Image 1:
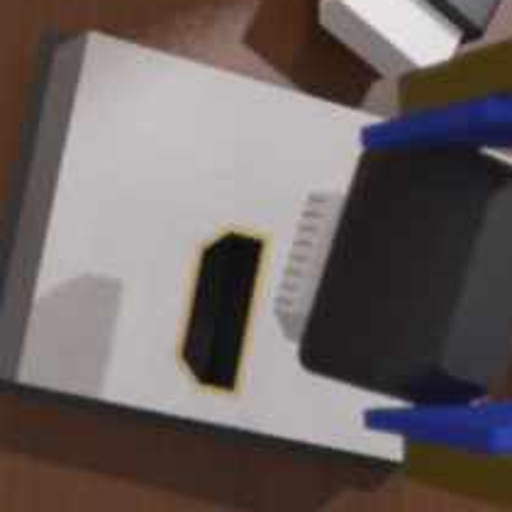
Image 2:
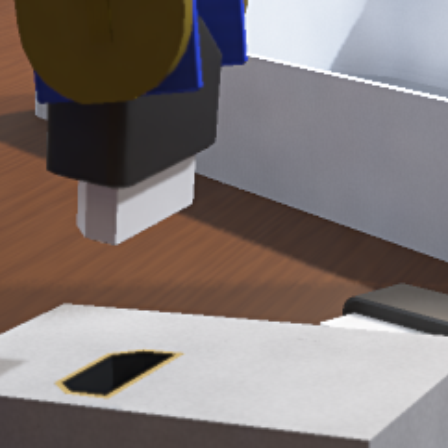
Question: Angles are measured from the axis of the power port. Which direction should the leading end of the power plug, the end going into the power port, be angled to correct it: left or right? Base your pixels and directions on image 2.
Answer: right

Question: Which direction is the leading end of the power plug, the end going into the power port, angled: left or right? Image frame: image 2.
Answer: left

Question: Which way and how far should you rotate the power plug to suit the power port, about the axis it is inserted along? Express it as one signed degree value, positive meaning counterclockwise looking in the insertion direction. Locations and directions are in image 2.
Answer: +4°

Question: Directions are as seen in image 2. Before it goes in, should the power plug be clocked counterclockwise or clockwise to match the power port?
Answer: counterclockwise

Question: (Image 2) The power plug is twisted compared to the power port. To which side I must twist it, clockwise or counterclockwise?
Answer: Counterclockwise

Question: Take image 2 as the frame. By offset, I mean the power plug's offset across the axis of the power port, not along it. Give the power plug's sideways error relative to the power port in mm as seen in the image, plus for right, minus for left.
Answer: +3.5 mm

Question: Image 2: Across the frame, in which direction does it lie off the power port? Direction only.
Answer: right

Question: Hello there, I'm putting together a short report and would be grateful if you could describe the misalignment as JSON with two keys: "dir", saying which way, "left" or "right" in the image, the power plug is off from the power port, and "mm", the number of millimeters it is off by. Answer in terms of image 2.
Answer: {"dir": "right", "mm": 3.5}

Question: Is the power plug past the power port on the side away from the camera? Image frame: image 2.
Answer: Yes

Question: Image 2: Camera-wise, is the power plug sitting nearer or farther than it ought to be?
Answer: farther

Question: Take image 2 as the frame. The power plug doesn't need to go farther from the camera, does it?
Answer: No, it doesn't.

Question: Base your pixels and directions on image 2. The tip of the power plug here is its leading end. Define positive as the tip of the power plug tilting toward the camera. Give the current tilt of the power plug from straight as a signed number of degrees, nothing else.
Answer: -9

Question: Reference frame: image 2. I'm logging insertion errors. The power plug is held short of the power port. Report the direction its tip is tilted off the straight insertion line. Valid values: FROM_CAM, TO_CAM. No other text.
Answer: FROM_CAM
